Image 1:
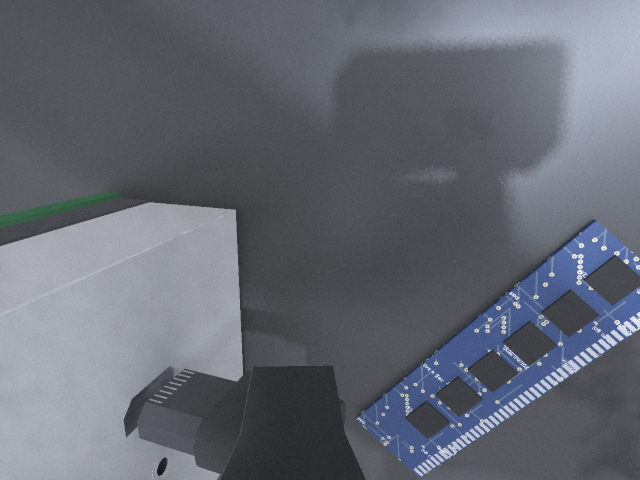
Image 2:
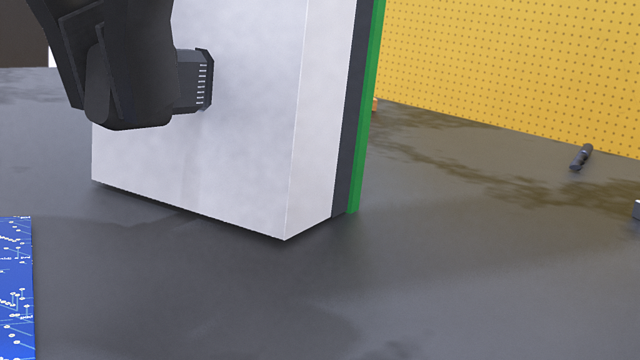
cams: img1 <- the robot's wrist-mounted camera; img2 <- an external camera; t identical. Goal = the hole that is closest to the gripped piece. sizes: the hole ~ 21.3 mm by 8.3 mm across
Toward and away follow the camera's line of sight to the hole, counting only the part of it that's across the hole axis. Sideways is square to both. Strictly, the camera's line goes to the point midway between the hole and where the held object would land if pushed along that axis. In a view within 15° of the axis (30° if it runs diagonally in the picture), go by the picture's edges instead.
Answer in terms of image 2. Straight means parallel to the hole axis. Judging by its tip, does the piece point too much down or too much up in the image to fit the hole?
down
